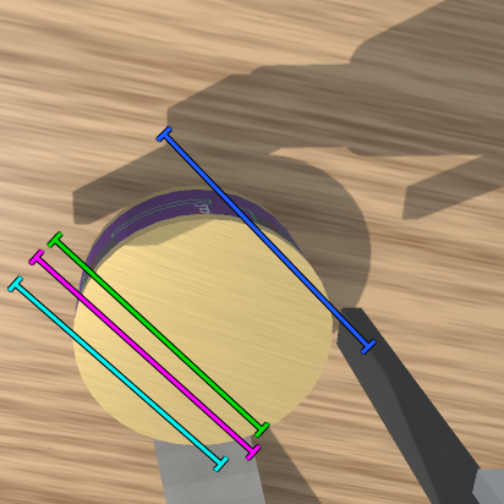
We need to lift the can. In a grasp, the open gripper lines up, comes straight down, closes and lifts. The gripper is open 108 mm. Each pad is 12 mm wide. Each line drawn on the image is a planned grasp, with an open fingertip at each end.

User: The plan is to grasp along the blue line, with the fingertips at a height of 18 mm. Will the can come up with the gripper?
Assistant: No.
